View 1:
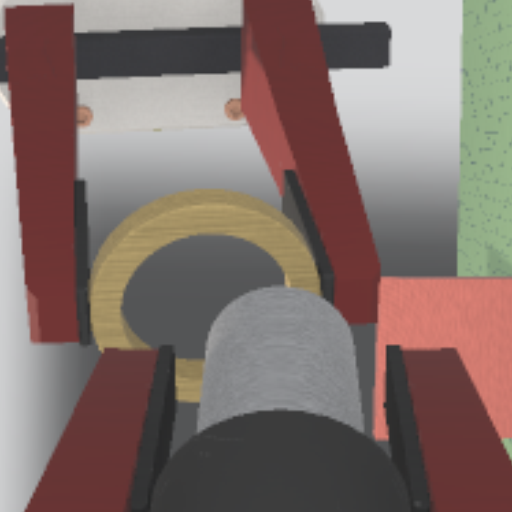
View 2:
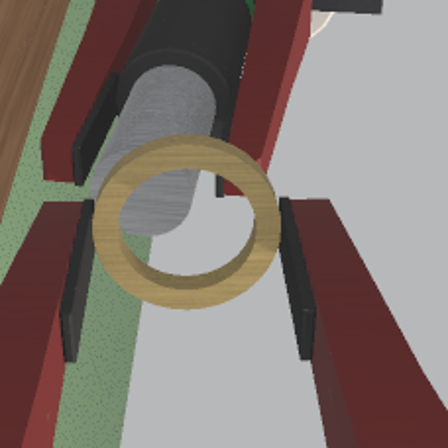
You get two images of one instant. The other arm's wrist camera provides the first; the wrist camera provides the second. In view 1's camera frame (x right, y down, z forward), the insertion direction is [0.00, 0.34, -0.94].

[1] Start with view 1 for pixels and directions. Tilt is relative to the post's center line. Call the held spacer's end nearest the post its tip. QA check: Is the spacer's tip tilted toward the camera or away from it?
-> The tip is tilted 6° away from the camera.
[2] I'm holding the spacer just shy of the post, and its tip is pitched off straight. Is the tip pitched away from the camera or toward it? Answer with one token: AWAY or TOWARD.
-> AWAY
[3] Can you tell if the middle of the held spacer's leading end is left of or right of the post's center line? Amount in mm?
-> left, 10.0 mm
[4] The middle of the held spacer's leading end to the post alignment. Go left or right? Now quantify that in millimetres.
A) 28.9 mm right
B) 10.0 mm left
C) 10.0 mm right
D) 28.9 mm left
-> C
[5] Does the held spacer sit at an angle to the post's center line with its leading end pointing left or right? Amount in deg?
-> right, 10 degrees
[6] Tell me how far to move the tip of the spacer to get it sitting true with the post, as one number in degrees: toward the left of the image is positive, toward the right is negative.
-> 10°
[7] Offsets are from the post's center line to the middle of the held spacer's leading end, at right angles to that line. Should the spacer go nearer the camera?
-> No
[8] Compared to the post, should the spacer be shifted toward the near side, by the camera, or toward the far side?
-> Toward the far side, 1.2 mm.
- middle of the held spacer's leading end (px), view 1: (206, 309)
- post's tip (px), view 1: (280, 353)
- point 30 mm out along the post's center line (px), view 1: (280, 261)
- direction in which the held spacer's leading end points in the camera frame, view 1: [0.16, 0.44, -0.88]
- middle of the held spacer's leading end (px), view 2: (186, 218)
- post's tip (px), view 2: (140, 194)
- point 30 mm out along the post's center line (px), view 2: (103, 296)
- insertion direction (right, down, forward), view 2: [0.14, -0.42, 0.90]
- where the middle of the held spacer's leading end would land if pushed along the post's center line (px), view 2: (194, 189)
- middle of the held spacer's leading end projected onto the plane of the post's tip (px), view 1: (202, 340)
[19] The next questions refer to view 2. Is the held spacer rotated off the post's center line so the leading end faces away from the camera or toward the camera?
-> away
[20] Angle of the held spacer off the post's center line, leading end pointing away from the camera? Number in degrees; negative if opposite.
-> 9
